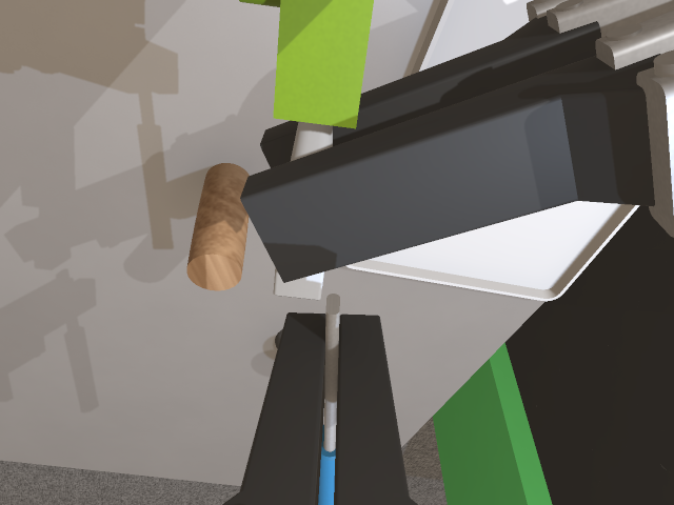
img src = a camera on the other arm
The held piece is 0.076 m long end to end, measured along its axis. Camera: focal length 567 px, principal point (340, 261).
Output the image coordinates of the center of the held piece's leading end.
(299, 280)
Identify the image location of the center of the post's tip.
(333, 303)
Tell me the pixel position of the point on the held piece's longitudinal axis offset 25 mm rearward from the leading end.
(311, 165)
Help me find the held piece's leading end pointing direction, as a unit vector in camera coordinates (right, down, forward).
[-0.12, 0.86, 0.50]
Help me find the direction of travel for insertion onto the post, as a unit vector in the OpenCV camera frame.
[-0.02, 0.84, 0.54]
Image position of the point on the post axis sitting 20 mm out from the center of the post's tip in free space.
(335, 216)
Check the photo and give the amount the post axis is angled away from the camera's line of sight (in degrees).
53
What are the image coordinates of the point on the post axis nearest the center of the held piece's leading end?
(333, 292)
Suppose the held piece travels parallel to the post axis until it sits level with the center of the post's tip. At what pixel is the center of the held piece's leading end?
(299, 291)
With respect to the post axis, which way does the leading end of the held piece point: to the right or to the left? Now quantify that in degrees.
6° left
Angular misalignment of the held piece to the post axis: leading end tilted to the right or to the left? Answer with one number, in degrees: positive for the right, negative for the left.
-6
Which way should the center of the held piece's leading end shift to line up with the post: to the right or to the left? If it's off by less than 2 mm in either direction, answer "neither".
right
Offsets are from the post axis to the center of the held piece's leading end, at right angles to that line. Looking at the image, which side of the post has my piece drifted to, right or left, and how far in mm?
Left, 6.9 mm
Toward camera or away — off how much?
4.2 mm away from the camera.
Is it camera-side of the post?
No.
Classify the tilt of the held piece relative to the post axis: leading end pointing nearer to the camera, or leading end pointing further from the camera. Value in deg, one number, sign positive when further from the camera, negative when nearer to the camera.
-2
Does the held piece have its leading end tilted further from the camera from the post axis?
no
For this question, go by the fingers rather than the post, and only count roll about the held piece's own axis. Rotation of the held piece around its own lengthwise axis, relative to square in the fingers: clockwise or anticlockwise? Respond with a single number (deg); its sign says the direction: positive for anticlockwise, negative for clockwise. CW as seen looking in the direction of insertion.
0
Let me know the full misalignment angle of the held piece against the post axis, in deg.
6
